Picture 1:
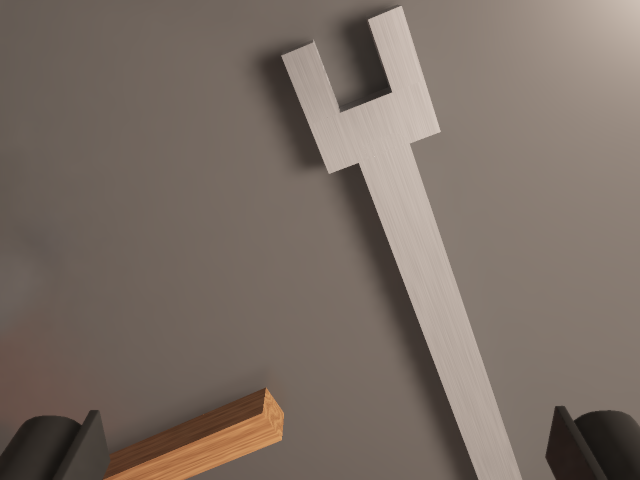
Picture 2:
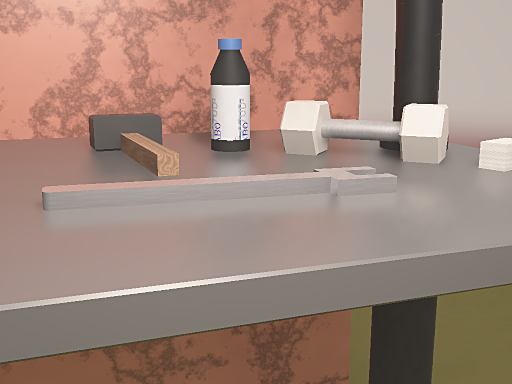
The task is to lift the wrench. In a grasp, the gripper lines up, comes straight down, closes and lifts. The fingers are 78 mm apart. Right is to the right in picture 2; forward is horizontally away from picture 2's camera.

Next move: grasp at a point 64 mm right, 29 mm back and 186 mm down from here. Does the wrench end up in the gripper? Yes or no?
No
